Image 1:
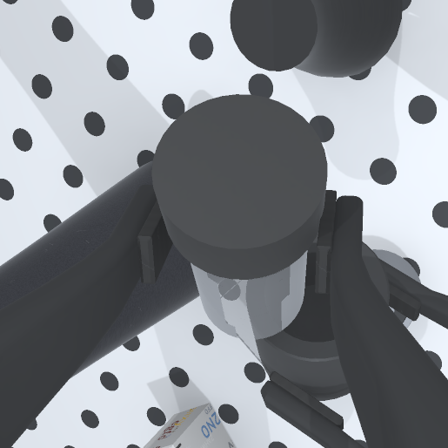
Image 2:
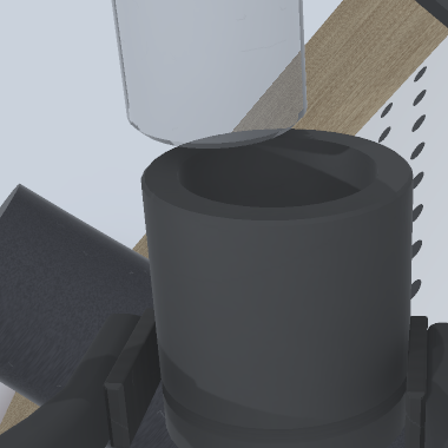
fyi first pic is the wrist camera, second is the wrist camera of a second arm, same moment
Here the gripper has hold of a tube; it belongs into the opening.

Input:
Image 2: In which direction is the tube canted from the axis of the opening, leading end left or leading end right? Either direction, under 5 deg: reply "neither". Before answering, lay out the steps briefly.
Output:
Leading end at [218, 117]
10 mm back along its center line: [210, 29]
If it were straight, that would be at [212, 27]
The difference has a component of 1.7 px left
At about 9.42 px/mm, that's 1.7 / 9.42 = 0.2 mm
Its tail end leans asin(0.2 / 10) = 1° that way, so its leading end points right
So: neither
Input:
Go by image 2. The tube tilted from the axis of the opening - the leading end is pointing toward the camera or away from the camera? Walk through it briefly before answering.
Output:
Leading end at [218, 117]
10 mm back along its center line: [210, 29]
If it were straight, that would be at [212, 27]
The difference has a component of 1.4 px toward the camera
At about 2.15 px/mm, that's 1.4 / 2.15 = 0.7 mm
Its tail end leans asin(0.7 / 10) = 4° that way, so its leading end points away from the camera
So: away
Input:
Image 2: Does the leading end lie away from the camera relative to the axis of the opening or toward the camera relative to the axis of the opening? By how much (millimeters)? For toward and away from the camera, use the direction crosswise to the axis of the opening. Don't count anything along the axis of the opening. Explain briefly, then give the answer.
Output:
Image 2: leading end at [218, 117], opening at [278, 169]
Image 1: leading end at [252, 291], opening at [317, 290]
Let g be the gap along the axis, d the offset away from image 2's camera, and s the offset to the right in image 2
s ≈ -6.1 mm
In image 2 it looks 6.0 mm out along the axis: 0.94 g + 0.34 d + 0.01 s = 6.0
In image 1 it looks -12.5 mm across the axis (right is positive): -0.89 d + 0.45 s = -12.5
Solving: g = 2.5 mm, d = 11.0 mm
So: 11.0 mm away
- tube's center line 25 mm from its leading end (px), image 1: [247, 240]
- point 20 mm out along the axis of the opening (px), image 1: [316, 247]
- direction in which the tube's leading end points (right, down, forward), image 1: [-0.06, 0.42, 0.91]
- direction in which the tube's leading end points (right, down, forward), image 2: [-0.01, 0.85, 0.53]
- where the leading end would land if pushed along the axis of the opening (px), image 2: [220, 138]
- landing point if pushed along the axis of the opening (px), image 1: [253, 295]
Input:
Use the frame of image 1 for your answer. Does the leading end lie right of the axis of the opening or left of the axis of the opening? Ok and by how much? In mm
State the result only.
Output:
12.5 mm left
